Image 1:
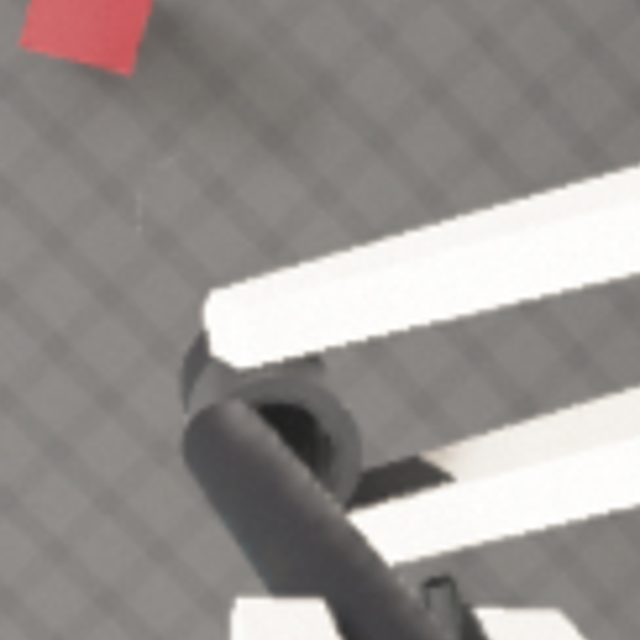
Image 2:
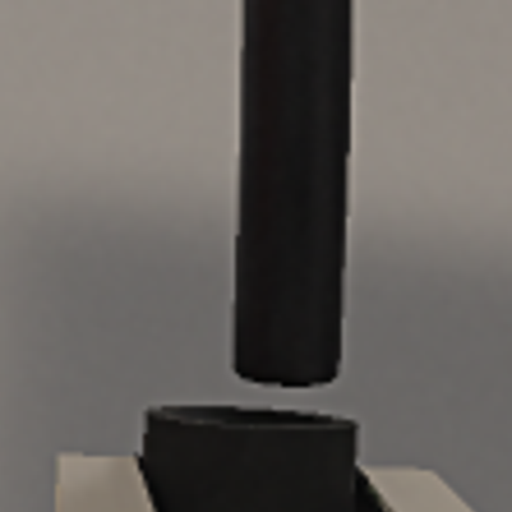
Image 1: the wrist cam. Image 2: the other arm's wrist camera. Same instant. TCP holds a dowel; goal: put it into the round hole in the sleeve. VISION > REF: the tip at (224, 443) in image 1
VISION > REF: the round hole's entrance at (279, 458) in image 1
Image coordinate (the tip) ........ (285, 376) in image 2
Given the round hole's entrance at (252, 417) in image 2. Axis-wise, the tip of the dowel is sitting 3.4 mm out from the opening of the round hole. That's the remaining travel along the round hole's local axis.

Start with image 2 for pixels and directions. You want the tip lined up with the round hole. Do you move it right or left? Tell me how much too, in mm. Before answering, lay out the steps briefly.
Tip at (285, 376), round hole at (252, 417)
Gap along the axis ≈ 3.4 mm
Pushed straight in, it lands at (283, 412)
Its miss has a component of 30.6 px right
Scale that way ≈ 10.9 px/mm
Offset = 30.6 / 10.9 = 2.8 mm
Answer: Left, 2.8 mm

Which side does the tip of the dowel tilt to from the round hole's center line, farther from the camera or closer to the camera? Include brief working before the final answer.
If it were straight, the dowel would be seen about 86° from end-on
It's seen about 78° from end-on
Its tail end leans 86 - 78 = 8° closer to the camera, so its tip points farther from the camera
Answer: Farther

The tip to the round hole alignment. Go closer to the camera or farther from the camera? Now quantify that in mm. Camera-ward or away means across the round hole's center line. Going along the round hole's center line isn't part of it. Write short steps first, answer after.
Image 2: tip at (285, 376), round hole at (252, 417)
Image 1: tip at (224, 443), round hole at (279, 458)
Let g be the gap along the axis, d the offset away from image 2's camera, and s the offset to the right in image 2
s ≈ 2.8 mm
In image 2 it looks 4.0 mm out along the axis: 1.0 g + 0.09 d = 4.0
In image 1 it looks -5.2 mm across the axis (right is positive): -0.94 d + 0.33 s = -5.2
Solving: g = 3.4 mm, d = 6.5 mm
Answer: Closer, 6.5 mm
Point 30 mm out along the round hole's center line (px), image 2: (268, 81)
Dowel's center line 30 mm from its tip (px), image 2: (296, 51)
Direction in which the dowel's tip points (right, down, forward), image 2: [0.00, 0.97, 0.25]
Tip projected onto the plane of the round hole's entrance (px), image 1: (222, 435)

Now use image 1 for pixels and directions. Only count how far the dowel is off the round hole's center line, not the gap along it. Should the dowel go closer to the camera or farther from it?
Farther

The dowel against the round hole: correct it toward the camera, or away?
away
